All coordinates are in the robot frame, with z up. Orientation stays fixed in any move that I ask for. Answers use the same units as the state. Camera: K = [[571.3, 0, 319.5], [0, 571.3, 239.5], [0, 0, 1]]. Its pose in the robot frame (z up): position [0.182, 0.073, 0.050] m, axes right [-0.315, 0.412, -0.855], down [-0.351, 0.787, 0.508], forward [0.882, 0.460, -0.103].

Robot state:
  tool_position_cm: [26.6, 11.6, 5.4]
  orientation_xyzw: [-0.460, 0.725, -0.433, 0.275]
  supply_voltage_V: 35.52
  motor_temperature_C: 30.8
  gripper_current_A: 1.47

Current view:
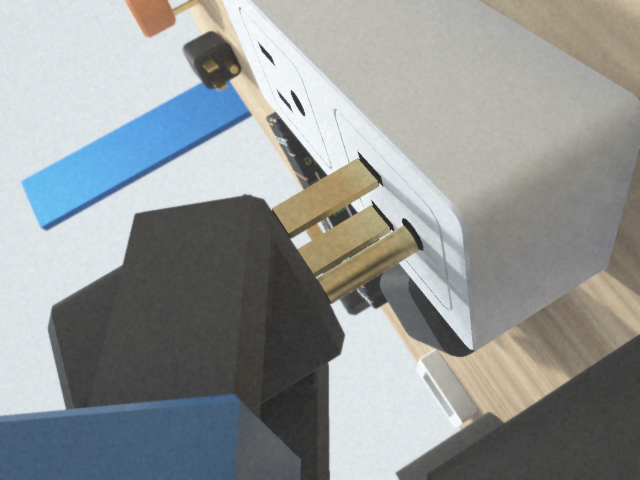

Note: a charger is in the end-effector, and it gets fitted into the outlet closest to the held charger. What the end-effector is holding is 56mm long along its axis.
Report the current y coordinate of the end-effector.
11.6 cm

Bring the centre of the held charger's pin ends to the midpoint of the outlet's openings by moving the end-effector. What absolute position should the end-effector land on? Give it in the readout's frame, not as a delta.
[26.6, 11.6, 5.4]

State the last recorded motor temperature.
30.8 C

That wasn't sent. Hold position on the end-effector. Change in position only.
[0.0, 0.0, 0.0]
